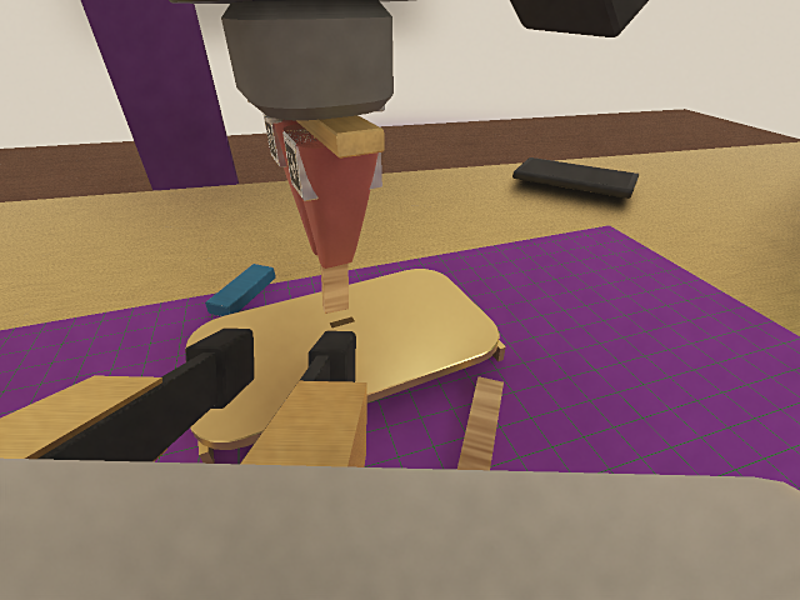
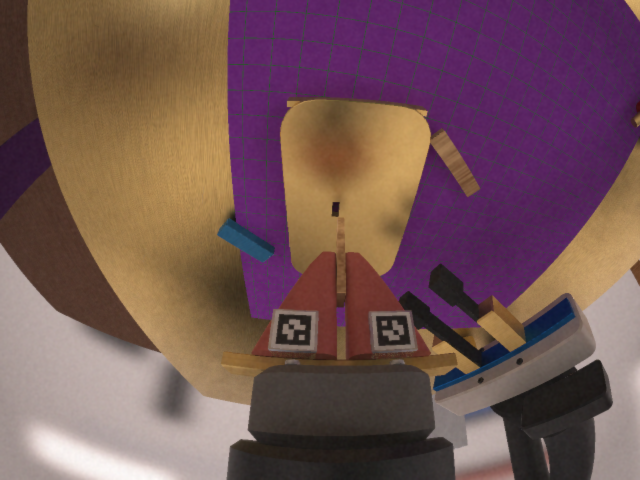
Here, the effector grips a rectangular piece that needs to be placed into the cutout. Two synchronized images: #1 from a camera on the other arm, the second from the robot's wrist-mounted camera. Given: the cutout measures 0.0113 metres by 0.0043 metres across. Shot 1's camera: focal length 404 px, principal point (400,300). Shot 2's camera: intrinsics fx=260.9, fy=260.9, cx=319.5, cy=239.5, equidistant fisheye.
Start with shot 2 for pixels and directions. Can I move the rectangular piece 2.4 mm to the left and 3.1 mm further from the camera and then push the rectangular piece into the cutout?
Not yet. That move goes the wrong way. Tilt the rectangular piece's back end 5 degrees further from the camera, pivoting on its leading end. Shift the rectangular piece 2.4 mm to the left and 3.1 mm nearer to the camera. Then push it straight in.
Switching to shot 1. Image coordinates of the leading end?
(335,309)
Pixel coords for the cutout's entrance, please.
(342,322)
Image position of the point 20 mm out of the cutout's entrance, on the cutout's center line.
(338,287)
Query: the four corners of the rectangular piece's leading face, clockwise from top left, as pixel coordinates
(322,309), (346,305), (348,309), (325,314)
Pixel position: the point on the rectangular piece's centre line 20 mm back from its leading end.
(334,270)
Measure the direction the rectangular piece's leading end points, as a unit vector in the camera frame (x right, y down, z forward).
[-0.06, 0.84, 0.54]
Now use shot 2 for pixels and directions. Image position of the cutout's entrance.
(335,209)
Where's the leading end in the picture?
(340,225)
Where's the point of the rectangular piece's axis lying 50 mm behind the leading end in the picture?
(340,296)
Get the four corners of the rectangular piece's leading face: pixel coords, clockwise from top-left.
(337,217), (344,217), (342,232), (336,232)
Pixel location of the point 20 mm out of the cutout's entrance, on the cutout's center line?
(336,233)
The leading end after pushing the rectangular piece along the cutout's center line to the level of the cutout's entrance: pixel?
(339,213)
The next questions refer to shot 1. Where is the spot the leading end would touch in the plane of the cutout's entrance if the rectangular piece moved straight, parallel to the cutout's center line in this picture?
(338,327)
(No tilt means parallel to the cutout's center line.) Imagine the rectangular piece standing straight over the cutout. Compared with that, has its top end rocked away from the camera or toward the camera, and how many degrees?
Away from the camera, 3 degrees.
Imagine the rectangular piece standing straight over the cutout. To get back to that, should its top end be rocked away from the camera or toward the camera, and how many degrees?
Toward the camera, 3 degrees.
